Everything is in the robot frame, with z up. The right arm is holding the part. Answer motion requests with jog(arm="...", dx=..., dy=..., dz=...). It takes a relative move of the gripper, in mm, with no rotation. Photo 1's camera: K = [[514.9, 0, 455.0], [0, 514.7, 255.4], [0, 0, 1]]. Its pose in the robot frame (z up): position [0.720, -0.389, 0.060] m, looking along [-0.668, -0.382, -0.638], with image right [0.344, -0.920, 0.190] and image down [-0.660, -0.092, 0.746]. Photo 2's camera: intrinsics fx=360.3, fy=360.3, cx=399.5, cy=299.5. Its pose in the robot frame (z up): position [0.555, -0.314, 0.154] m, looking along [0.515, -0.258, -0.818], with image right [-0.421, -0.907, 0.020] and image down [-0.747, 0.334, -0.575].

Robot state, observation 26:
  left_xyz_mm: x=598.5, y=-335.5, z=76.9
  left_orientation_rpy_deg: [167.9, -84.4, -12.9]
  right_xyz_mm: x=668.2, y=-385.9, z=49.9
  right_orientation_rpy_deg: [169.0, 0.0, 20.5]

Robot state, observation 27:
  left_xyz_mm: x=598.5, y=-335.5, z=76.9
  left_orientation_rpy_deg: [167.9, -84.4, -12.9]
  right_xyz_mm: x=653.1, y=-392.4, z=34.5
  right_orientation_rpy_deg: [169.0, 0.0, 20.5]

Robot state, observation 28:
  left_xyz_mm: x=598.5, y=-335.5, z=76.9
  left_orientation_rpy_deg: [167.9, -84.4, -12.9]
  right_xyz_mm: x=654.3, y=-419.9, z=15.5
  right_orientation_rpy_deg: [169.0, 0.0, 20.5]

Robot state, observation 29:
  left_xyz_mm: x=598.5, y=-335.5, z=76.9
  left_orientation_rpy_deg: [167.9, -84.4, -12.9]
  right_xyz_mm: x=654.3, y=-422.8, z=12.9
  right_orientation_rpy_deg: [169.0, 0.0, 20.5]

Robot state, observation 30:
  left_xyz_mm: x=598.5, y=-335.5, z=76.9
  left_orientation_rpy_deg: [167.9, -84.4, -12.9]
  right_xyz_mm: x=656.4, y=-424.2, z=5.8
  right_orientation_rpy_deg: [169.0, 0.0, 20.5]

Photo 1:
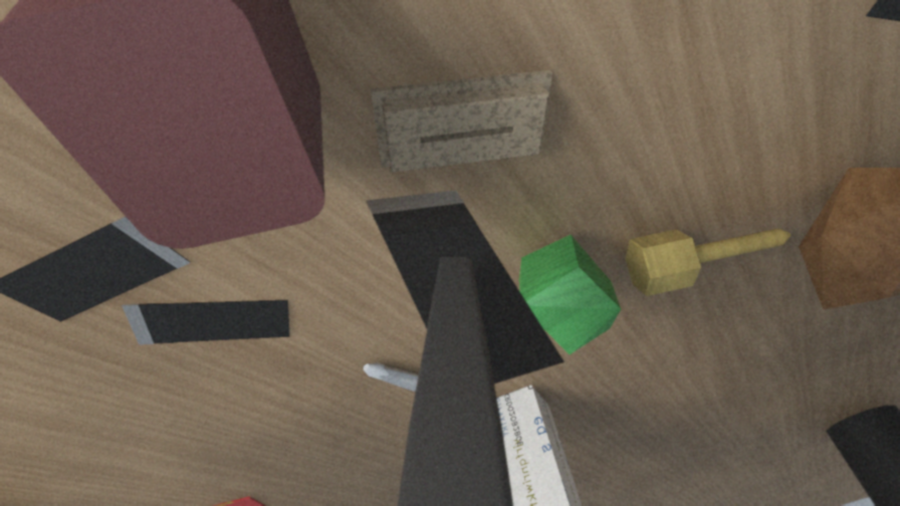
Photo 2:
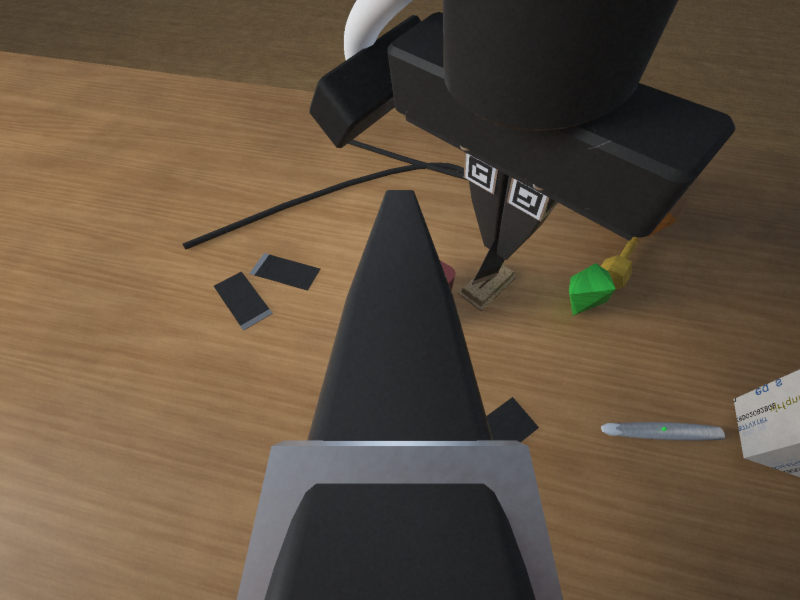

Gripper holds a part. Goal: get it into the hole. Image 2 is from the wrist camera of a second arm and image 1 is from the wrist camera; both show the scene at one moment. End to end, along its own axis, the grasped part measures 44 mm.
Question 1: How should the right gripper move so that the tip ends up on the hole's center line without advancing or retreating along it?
jog(arm="right", dx=7.6, dy=-12.5, dz=0.0)
